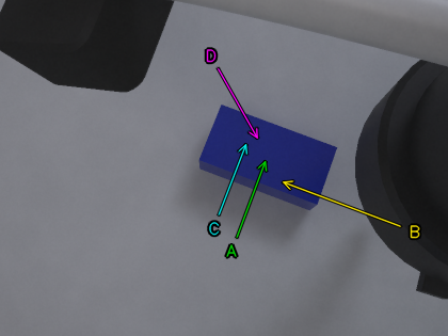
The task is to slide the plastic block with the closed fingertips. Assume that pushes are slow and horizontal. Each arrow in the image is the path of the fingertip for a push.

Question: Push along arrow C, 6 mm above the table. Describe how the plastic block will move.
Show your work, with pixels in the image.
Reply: The push goes from (218, 214) to (245, 144).
In the image, it goes mostly up.
The center of mass is at (266, 158).
The push's line passes left of the center of mass.
Pushing up, left of the center of mass, turns it clockwise.
Answer: It slides, and turns clockwise by about 40° (seen from above).
